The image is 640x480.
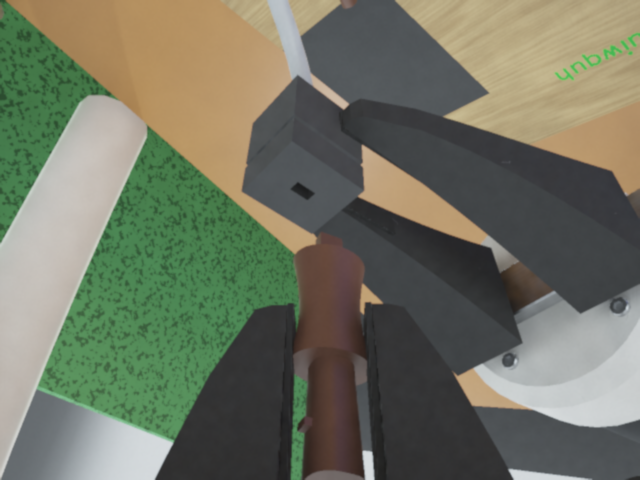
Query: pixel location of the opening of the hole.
[302, 191]

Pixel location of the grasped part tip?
[328, 239]

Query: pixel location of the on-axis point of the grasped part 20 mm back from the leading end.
[330, 333]

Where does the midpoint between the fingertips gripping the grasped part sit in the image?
[329, 314]

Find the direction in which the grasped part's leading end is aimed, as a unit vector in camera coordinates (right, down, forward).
[0.00, -0.69, 0.72]

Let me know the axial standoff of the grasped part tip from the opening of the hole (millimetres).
14.7

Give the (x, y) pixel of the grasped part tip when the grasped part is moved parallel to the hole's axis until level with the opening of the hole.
[329, 183]

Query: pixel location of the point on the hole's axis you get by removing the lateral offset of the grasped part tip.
[299, 247]

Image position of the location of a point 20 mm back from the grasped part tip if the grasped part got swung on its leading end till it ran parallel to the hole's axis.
[328, 336]

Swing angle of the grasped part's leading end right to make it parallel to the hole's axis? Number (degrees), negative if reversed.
1

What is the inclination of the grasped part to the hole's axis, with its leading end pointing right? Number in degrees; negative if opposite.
-1

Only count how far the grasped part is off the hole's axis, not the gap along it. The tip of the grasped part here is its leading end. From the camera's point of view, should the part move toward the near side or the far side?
Toward the far side.

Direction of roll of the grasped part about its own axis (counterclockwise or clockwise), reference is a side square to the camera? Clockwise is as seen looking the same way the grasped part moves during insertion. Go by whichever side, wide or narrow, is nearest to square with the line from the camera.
clockwise

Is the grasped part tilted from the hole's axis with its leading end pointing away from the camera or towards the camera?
away

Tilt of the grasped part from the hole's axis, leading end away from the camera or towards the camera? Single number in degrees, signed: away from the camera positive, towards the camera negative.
2

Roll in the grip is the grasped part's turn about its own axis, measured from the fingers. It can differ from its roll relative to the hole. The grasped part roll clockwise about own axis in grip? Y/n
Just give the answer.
yes

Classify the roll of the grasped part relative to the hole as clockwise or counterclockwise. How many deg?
14 degrees counterclockwise
